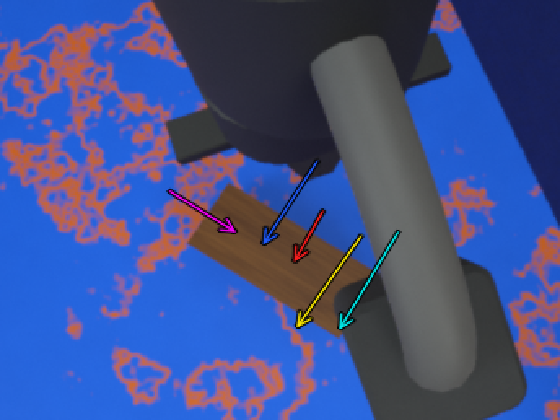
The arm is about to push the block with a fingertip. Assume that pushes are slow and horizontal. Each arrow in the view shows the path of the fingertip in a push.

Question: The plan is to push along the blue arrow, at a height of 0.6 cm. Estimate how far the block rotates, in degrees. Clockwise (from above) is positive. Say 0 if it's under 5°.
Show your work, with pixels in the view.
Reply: The push goes from (317, 161) to (264, 242).
In the view, it goes mostly down.
The center of mass is at (284, 261).
The push's line passes left of the center of mass.
Pushing down, left of the center of mass, turns it counterclockwise.
Answer: -25
